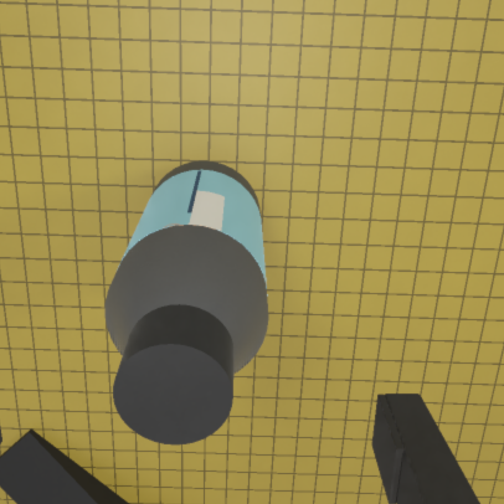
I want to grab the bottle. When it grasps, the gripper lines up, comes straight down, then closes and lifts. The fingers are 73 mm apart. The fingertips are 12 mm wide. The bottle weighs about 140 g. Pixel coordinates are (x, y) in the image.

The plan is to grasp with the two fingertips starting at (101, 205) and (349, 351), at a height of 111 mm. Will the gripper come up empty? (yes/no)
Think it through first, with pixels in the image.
Way in: clear.
Between the pads: nothing. They close 4 mm to the side of it.
Answer: yes
